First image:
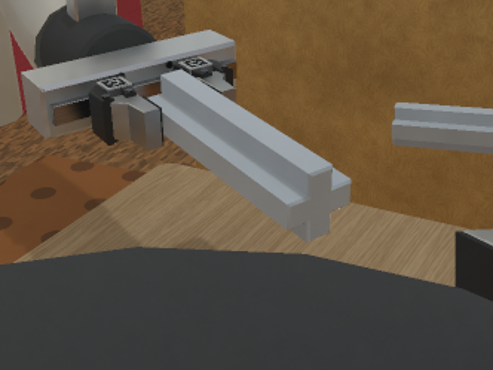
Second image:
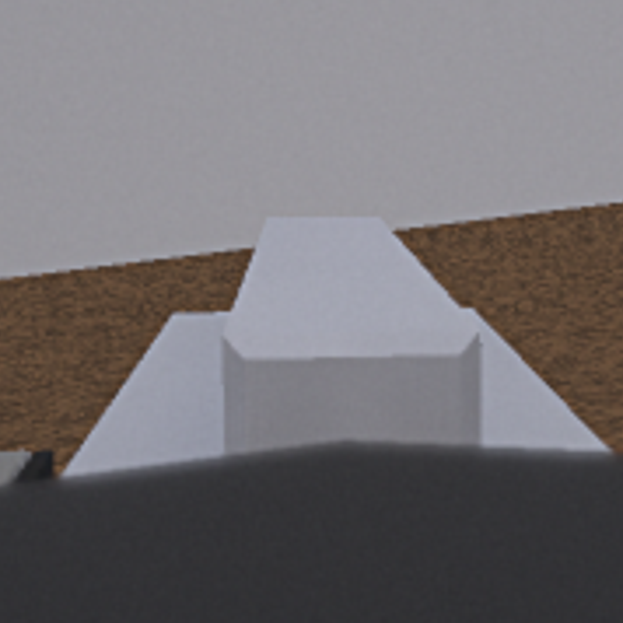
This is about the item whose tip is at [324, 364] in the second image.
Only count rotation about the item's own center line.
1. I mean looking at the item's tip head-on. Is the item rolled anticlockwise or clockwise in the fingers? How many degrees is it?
Anticlockwise, 1°
